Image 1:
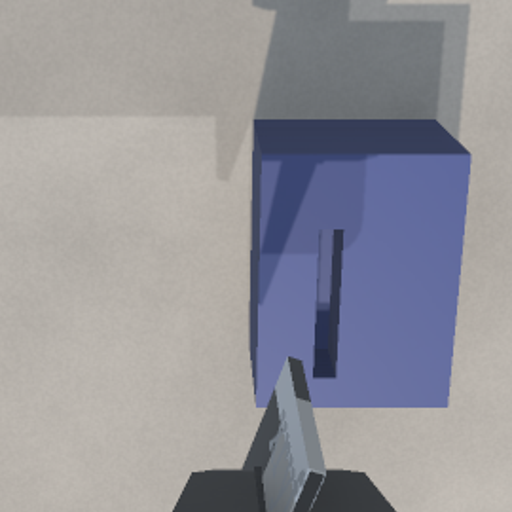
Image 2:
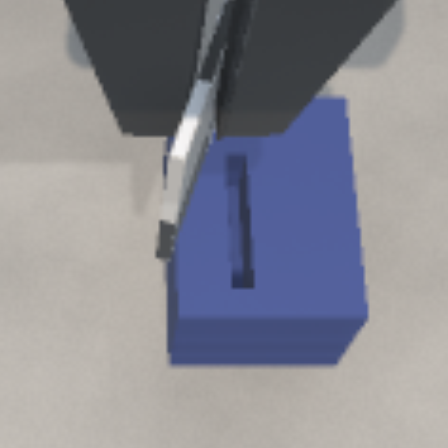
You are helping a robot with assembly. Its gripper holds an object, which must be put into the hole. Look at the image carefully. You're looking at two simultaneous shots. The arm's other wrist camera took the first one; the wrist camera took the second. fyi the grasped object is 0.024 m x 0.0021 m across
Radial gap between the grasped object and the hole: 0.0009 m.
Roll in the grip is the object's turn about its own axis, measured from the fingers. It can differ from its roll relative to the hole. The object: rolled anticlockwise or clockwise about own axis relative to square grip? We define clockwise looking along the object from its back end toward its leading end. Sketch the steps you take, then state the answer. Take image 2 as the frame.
Across its leading end, its midline runs from (179, 187) to (193, 191)
Square in the fingers, that would run from (179, 189) to (193, 189)
So it's rolled about 19° clockwise
Final answer: clockwise

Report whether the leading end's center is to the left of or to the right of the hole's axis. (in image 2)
left

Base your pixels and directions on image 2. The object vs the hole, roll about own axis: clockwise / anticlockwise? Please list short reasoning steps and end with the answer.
Across its leading end, its midline runs from (179, 187) to (193, 191)
Matched to the hole, that would run from (179, 189) to (193, 189)
So it's rolled about 19° clockwise
Final answer: clockwise

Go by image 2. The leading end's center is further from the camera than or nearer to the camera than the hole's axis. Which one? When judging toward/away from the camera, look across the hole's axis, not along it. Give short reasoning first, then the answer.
Image 2: leading end at (186, 189), hole at (239, 219)
Image 1: leading end at (264, 431), hole at (327, 305)
Let g be the gap along the axis, d the offset away from image 2's camera, and s the offset to the right in image 2
s ≈ -9.3 mm
In image 2 it looks 2.1 mm out along the axis: 0.43 g + 0.9 d + 0.05 s = 2.1
In image 1 it looks 14.3 mm out along the axis: 0.37 g - 0.78 d + 0.5 s = 14.3
Solving: g = 28.5 mm, d = -10.8 mm
Final answer: nearer
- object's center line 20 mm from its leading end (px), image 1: (273, 505)
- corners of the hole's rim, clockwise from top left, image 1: (319, 229), (343, 229), (336, 378), (312, 378)
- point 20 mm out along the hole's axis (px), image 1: (342, 353)
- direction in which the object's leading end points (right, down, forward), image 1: [0.00, -0.38, 0.93]
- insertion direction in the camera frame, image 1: [0.00, -0.38, 0.93]
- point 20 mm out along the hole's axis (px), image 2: (254, 167)
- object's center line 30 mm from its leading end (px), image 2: (205, 83)
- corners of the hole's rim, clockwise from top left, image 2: (225, 154), (246, 154), (254, 288), (231, 288)
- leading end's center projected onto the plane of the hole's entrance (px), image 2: (173, 262)
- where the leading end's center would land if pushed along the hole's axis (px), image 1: (254, 352)

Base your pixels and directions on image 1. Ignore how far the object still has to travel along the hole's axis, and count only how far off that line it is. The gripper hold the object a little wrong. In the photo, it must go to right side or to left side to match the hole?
Right side

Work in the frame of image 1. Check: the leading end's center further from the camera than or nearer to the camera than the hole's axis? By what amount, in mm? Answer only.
further, 5.4 mm

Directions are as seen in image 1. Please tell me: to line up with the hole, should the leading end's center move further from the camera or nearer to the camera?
nearer
